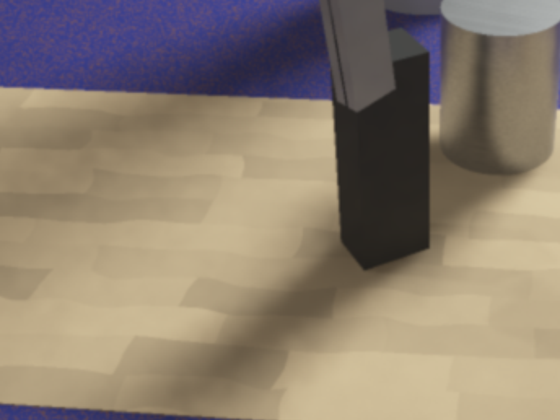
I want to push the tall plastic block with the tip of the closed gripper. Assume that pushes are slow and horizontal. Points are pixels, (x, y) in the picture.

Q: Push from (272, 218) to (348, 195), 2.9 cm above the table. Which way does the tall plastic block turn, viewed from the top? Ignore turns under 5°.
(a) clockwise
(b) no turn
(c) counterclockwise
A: a
